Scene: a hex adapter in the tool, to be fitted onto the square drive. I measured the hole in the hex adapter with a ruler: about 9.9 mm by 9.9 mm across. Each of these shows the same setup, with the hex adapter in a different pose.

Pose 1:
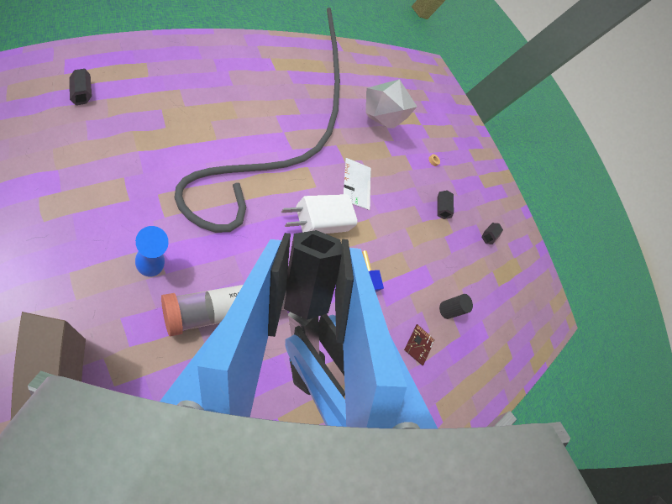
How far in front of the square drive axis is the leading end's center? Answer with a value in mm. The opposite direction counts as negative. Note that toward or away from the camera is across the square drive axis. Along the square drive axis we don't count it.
1

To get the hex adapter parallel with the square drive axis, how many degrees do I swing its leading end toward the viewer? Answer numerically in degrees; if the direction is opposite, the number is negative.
-16
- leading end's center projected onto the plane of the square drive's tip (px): [306, 315]
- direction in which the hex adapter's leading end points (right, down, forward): [-0.21, 0.84, 0.49]
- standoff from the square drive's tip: 9 mm

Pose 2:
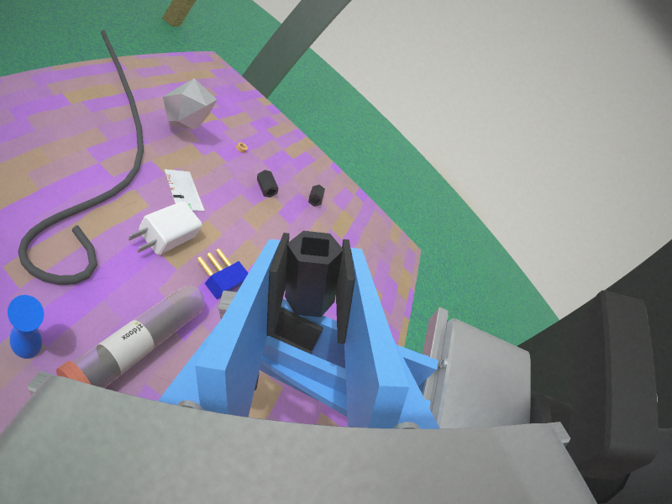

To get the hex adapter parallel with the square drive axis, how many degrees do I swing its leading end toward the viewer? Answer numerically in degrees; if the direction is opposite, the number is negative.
-6
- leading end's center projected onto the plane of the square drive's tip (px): [309, 301]
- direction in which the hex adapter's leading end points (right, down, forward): [-0.12, 0.77, 0.63]
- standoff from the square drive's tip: 1 mm
